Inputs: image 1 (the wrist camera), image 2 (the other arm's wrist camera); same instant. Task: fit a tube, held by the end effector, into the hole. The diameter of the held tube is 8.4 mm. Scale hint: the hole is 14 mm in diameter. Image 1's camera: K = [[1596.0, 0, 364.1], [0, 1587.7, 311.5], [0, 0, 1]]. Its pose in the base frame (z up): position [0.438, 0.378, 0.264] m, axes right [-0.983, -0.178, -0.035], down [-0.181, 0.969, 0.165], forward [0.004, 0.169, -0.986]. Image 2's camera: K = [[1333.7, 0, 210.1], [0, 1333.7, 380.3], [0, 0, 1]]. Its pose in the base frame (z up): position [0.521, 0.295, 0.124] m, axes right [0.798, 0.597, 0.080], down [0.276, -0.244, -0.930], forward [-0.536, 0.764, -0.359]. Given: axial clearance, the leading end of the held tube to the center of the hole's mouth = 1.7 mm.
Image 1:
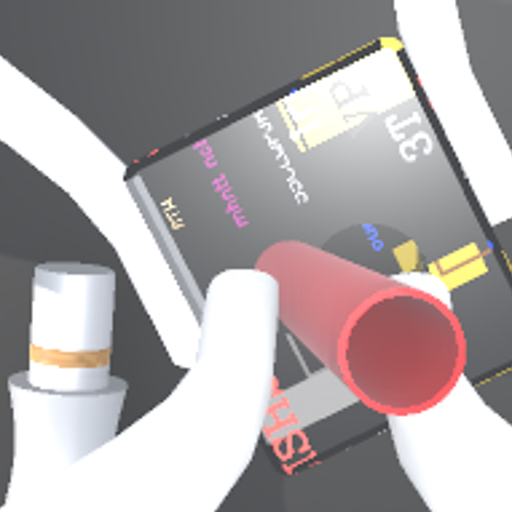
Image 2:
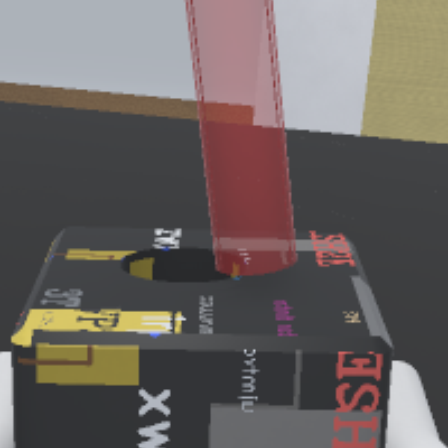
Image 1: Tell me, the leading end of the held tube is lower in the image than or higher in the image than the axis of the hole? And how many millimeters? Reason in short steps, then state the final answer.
Tip at (290, 277), hole at (369, 284)
Gap along the axis ≈ 1.7 mm
Pushed straight in, it lands at (290, 275)
Its miss has a component of 8.5 px up in the image
Scale that way ≈ 8.65 px/mm
Offset = 8.5 / 8.65 = 1.0 mm
Final answer: 1.0 mm higher
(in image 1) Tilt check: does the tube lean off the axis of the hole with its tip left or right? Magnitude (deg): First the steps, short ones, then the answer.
Tip at (290, 277)
50 mm back along its center line: (347, 315)
If it were straight, that would be at (274, 354)
The difference has a component of 73.8 px right
At about 12.2 px/mm, that's 73.8 / 12.2 = 6.0 mm
Its back end leans asin(6.0 / 50) = 7° that way, so its tip points left
Final answer: 7° left
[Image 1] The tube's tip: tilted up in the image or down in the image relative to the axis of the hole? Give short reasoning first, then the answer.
Tip at (290, 277)
50 mm back along its center line: (347, 315)
If it were straight, that would be at (274, 354)
The difference has a component of 37.8 px up in the image
At about 11.97 px/mm, that's 37.8 / 11.97 = 3.2 mm
Its back end leans asin(3.2 / 50) = 4° that way, so its tip points down in the image
Final answer: Down
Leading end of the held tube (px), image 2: (256, 263)
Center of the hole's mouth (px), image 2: (183, 264)
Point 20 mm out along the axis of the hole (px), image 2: (187, 74)
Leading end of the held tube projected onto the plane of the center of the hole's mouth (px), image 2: (255, 278)
